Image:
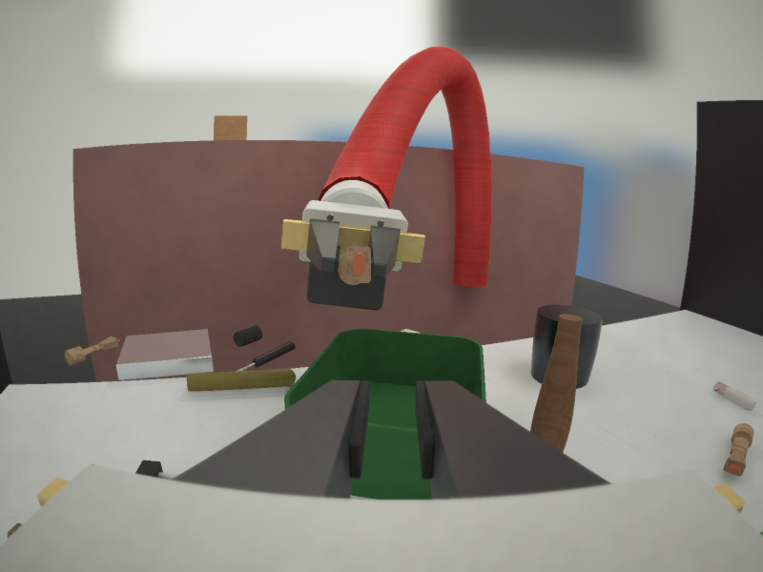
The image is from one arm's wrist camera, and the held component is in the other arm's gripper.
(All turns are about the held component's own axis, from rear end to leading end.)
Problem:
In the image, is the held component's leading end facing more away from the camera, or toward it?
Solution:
Toward
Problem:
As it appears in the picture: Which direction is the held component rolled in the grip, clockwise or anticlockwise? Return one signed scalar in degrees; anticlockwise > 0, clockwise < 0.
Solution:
+6
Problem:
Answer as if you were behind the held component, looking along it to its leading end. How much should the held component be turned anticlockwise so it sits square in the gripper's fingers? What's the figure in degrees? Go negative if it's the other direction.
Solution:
+6
